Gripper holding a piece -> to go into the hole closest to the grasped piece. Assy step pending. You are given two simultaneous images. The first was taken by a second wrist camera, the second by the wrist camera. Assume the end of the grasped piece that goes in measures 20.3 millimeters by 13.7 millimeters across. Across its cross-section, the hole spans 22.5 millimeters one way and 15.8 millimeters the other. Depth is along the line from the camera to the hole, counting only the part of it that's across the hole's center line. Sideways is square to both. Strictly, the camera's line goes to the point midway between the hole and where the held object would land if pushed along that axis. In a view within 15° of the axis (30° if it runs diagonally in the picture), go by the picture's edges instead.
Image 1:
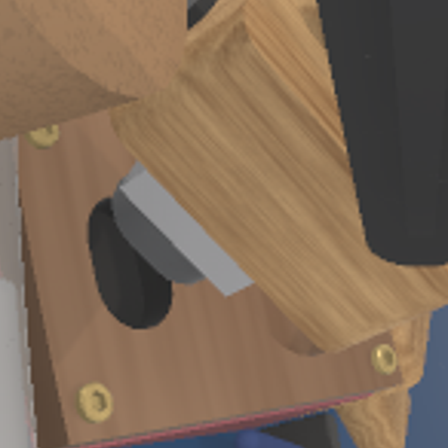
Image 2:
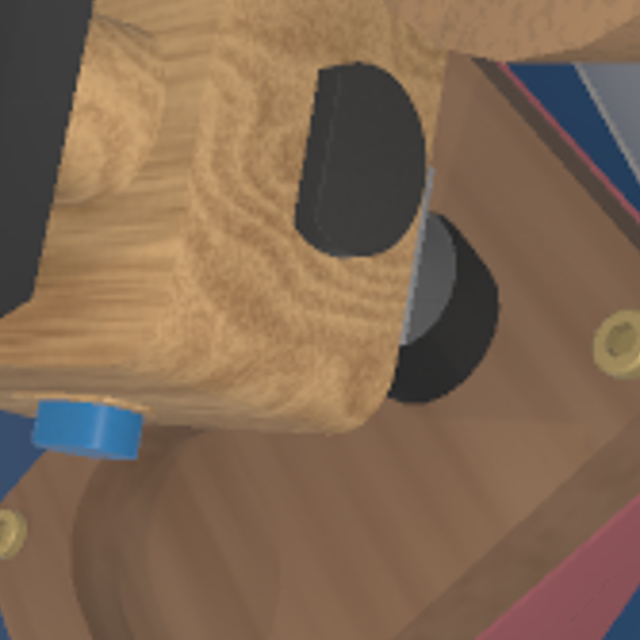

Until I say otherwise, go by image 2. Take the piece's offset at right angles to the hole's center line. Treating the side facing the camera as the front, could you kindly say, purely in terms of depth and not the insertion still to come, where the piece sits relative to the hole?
In front of it

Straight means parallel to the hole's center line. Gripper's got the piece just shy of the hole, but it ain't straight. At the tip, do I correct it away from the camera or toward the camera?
Toward

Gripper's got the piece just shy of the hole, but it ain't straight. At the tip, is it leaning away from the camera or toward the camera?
Away

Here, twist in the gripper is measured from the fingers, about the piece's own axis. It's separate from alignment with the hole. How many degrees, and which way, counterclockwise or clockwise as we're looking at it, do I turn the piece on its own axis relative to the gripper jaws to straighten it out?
23.0 degrees counterclockwise

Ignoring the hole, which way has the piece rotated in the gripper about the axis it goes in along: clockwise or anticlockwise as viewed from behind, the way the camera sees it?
clockwise

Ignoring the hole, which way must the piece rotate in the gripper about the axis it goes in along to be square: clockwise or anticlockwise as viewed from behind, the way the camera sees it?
anticlockwise

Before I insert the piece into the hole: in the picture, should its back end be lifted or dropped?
Lifted

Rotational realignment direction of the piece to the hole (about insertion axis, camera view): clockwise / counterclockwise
clockwise

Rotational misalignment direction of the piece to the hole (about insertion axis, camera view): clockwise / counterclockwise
counterclockwise

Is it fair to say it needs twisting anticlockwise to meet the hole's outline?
No
